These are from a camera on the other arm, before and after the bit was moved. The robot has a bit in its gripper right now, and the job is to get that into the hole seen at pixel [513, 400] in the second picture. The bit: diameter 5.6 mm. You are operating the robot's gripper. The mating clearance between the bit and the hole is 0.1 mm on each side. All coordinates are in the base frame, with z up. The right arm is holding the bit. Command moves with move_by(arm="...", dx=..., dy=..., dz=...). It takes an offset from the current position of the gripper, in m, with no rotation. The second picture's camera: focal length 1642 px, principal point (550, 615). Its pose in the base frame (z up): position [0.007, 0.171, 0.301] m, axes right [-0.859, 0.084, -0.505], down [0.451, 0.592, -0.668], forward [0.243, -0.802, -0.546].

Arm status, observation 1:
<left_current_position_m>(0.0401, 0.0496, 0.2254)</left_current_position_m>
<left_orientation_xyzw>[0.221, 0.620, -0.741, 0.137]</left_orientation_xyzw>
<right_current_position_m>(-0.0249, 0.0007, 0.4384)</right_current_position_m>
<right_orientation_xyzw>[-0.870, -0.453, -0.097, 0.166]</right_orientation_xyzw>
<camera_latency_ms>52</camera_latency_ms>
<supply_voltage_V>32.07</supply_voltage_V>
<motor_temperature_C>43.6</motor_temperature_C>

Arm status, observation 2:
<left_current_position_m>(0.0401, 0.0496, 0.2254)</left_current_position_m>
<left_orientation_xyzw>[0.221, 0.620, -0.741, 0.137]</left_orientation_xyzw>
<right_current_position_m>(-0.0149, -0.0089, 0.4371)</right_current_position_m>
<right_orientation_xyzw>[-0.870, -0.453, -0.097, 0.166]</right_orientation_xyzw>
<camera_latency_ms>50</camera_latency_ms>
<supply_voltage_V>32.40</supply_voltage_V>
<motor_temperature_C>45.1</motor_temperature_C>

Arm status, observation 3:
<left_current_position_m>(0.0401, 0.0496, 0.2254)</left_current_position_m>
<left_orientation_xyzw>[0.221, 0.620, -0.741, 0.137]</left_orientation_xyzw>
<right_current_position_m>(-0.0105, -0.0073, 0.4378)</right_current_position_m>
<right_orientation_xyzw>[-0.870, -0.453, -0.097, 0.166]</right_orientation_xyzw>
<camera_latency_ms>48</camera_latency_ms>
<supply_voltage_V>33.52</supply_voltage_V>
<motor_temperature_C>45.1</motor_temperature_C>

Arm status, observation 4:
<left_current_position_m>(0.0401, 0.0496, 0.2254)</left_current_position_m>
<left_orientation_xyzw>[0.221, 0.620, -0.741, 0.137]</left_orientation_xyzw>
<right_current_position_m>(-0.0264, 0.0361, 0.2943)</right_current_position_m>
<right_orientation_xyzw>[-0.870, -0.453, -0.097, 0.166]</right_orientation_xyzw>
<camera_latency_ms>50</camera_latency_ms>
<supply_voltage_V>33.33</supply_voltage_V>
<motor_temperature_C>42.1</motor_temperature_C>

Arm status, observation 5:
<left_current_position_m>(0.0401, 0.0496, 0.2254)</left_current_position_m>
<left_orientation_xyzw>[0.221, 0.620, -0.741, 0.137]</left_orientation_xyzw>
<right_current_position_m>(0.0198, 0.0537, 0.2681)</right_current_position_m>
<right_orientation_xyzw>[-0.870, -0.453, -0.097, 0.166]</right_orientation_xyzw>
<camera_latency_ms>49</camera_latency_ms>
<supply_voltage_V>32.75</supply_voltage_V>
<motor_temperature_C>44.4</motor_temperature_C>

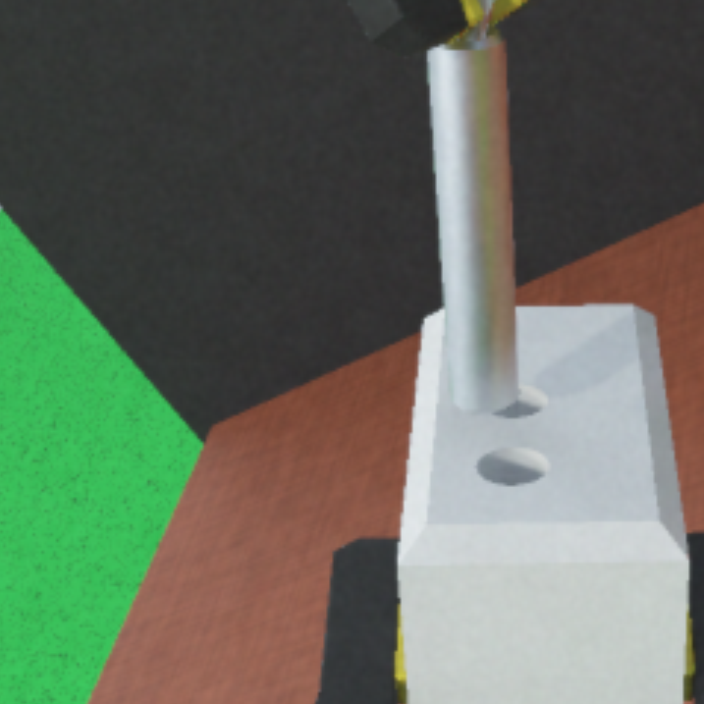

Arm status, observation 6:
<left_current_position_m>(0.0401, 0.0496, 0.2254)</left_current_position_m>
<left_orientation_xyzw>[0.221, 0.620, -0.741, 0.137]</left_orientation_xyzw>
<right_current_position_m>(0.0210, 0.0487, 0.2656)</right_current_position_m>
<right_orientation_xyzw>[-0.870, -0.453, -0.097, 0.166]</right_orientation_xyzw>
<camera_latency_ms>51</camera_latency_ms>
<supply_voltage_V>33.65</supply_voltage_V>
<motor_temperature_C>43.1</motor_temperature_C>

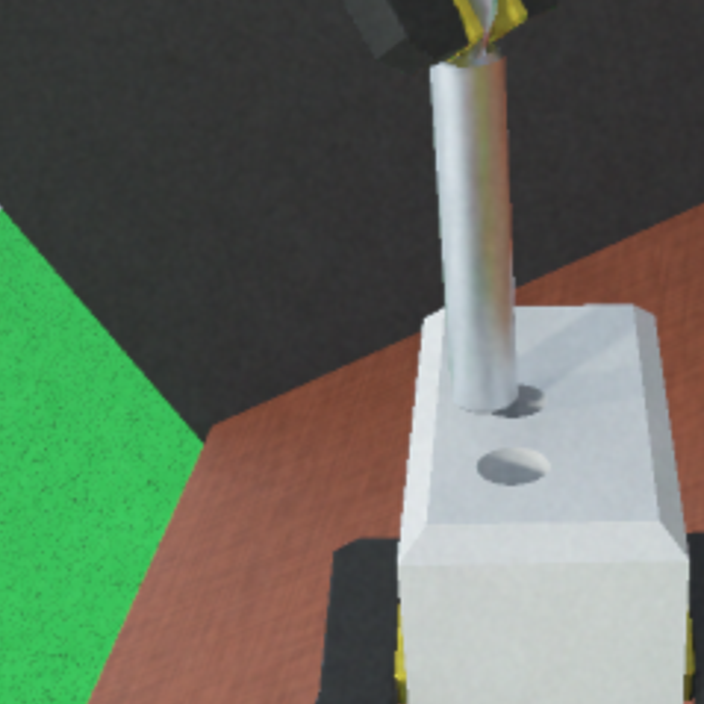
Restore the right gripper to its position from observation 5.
move_by(arm="right", dx=-0.0012, dy=0.0050, dz=0.0025)
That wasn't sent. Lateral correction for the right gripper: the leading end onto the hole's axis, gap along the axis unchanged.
move_by(arm="right", dx=-0.0021, dy=-0.0002, dz=-0.0012)
